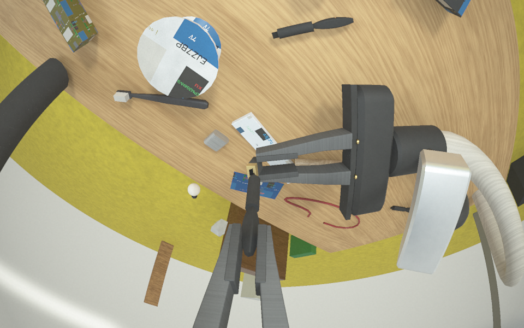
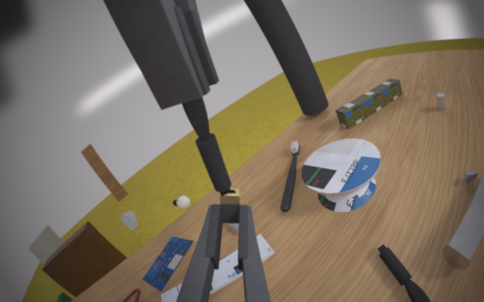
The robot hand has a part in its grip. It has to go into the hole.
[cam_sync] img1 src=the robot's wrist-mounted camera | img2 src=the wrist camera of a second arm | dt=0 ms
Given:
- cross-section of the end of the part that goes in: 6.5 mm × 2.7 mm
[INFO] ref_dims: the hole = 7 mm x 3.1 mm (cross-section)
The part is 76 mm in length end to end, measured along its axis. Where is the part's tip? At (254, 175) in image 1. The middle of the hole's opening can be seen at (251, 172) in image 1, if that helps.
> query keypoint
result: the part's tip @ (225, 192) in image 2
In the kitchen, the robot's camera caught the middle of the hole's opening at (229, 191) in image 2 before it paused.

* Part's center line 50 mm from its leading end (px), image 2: (197, 117)
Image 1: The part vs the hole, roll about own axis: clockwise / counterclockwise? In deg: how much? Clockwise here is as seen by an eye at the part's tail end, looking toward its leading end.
Unclear from this view: probably between 20° counterclockwise and 51° counterclockwise. I'd look again from closer, or from another side.
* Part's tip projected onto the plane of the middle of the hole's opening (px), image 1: (255, 175)
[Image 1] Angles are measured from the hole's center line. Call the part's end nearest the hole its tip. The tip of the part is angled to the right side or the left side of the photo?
It is angled to the left side.
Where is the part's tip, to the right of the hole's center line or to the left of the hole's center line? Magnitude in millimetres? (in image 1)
Right, 3.2 mm
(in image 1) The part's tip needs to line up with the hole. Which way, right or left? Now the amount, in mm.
Left, 3.2 mm
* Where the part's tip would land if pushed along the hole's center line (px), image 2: (225, 194)
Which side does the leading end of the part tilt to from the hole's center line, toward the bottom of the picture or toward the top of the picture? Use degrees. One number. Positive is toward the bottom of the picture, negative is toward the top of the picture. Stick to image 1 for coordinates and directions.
-11
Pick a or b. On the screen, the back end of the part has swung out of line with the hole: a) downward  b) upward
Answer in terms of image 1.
a
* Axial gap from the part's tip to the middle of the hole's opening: 1.1 mm
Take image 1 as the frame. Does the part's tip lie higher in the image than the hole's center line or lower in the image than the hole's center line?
Lower
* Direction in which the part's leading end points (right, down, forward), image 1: [0.02, -0.54, 0.84]
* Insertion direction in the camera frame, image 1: [0.23, -0.36, 0.90]
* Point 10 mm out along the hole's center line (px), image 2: (229, 177)
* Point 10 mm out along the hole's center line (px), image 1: (247, 177)
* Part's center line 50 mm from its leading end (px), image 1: (251, 220)
